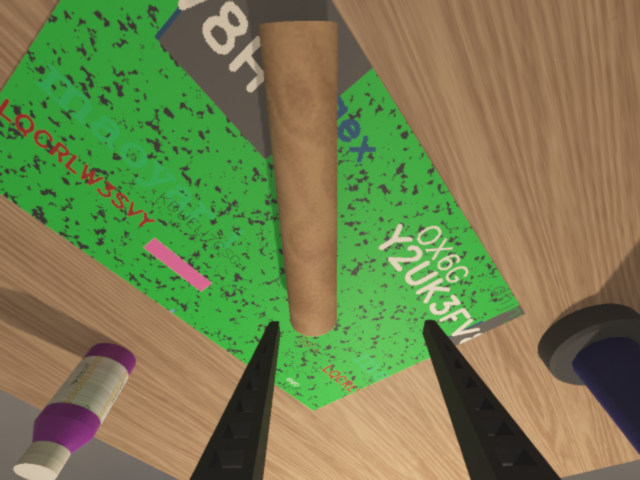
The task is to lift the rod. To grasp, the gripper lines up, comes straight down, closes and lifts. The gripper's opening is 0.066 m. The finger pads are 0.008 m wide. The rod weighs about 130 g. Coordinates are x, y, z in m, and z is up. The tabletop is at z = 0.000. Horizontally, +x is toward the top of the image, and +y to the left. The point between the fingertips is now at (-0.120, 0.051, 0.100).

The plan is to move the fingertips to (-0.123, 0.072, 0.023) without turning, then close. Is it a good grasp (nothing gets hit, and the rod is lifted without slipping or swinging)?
Yes.
